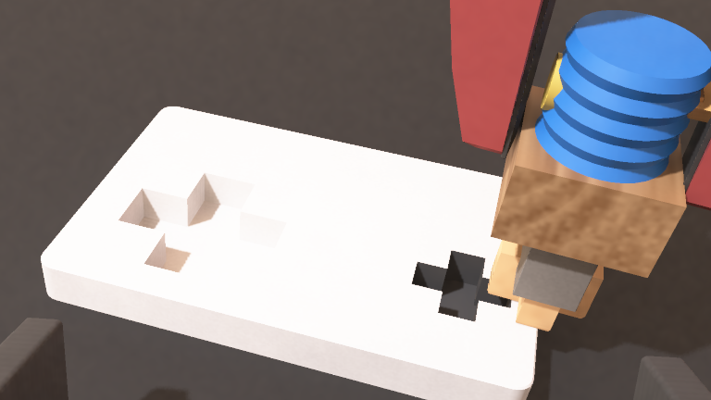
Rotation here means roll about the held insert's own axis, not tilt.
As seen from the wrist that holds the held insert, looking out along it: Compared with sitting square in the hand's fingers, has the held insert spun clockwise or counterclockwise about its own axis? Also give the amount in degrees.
counterclockwise, 7°
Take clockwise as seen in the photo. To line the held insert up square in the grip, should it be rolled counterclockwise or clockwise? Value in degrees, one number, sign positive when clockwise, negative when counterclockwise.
7
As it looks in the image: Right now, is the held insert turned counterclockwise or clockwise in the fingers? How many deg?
counterclockwise, 7°
